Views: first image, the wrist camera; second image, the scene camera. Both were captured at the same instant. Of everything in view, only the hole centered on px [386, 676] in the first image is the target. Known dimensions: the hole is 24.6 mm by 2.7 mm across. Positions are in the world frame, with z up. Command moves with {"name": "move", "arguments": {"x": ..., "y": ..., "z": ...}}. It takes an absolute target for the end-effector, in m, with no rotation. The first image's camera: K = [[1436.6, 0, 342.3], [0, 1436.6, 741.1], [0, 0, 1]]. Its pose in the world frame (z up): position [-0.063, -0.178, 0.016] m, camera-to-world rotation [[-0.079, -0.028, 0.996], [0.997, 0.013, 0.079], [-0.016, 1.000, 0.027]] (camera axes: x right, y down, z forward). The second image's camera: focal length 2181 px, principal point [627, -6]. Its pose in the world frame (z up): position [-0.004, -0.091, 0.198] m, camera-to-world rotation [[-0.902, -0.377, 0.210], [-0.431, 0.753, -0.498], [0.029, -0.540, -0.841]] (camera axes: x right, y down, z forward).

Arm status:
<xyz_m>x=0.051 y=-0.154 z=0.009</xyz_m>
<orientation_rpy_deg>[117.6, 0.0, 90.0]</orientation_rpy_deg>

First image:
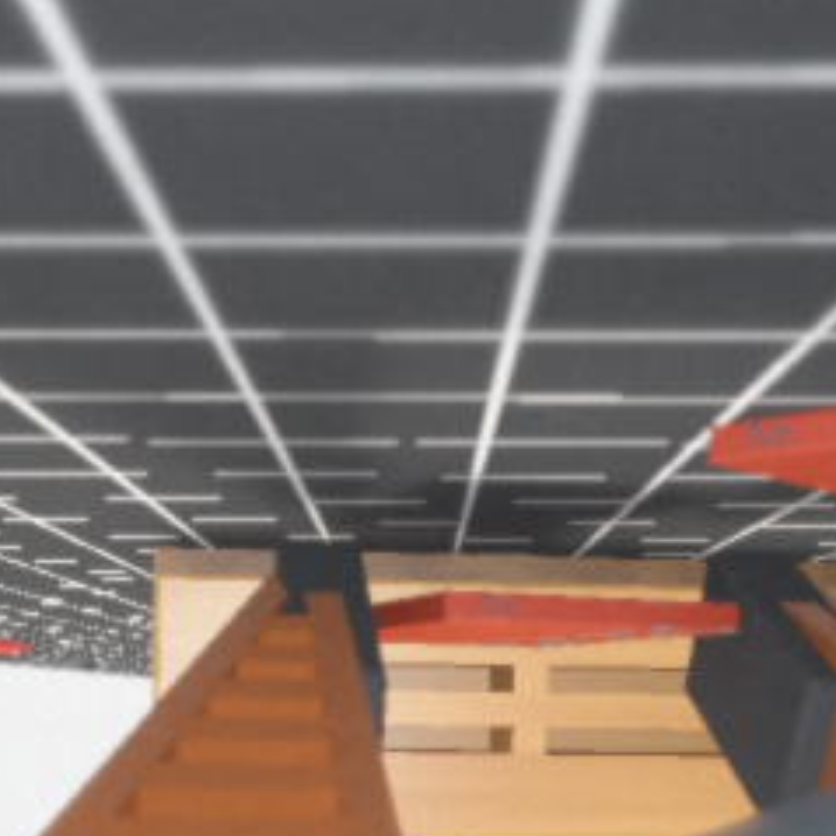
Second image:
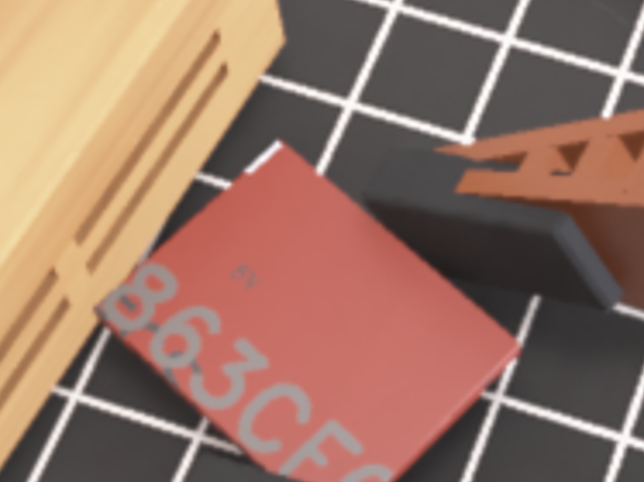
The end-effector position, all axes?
x=0.051 y=-0.154 z=0.009

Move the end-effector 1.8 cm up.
{"name": "move", "arguments": {"x": 0.051, "y": -0.154, "z": 0.027}}
